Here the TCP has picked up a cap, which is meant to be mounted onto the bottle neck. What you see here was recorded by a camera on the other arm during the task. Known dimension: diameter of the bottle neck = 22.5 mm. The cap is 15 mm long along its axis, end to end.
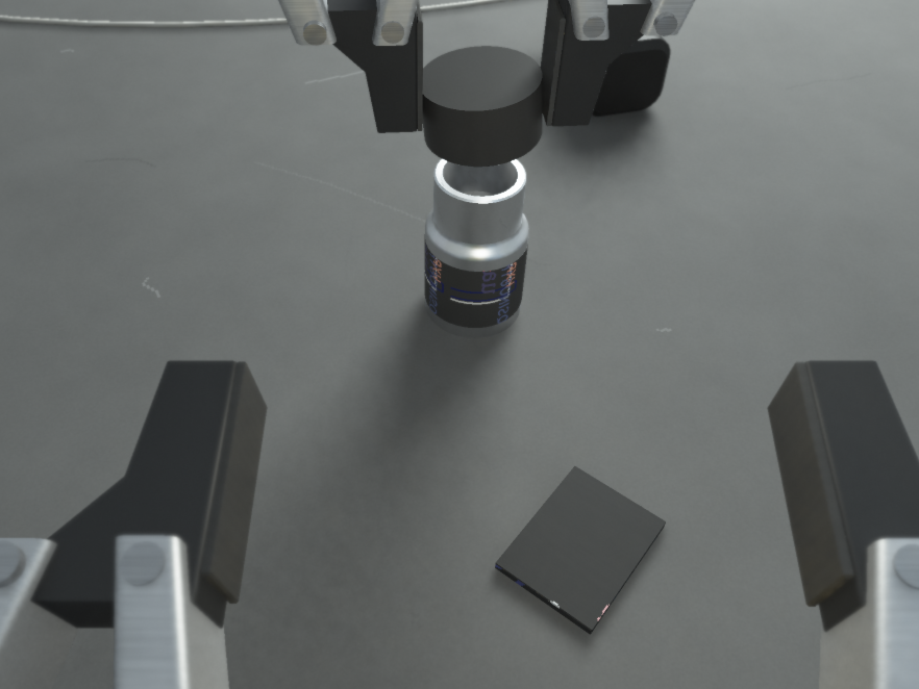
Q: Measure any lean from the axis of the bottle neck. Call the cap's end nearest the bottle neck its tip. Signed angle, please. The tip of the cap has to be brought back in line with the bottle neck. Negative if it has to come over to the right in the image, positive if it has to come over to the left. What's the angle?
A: 6°
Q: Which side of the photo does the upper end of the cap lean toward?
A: The left.
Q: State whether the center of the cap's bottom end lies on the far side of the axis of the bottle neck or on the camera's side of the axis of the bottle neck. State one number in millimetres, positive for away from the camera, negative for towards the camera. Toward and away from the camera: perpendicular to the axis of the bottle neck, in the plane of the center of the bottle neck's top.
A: 0.6
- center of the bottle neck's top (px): [480, 173]
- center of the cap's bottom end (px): [483, 132]
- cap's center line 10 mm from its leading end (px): [480, 94]
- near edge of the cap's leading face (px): [481, 167]
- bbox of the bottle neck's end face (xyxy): [435, 147, 524, 200]
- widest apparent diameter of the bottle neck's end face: 89 px
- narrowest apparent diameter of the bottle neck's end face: 53 px
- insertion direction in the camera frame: [-0.04, 0.70, 0.72]
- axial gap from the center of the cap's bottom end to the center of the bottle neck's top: 11.1 mm
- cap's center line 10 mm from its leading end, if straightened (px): [485, 94]
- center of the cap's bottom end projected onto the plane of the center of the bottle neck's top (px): [480, 171]
